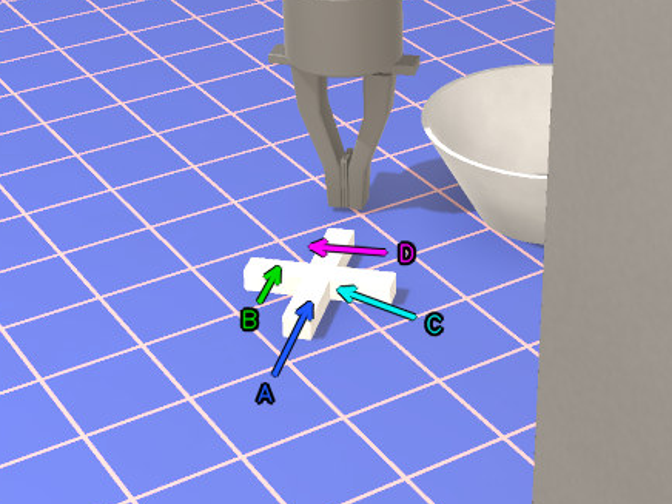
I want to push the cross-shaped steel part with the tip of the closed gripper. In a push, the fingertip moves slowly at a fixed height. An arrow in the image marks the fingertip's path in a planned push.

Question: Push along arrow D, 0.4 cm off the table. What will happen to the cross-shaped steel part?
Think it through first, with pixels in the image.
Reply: The push goes from (384, 252) to (312, 246).
In the image, it goes mostly left.
The center of mass is at (320, 281).
The push's line passes above the center of mass.
Pushing left, above the center of mass, turns it counterclockwise.
Answer: It slides, and turns counterclockwise by about 35° (seen from above).
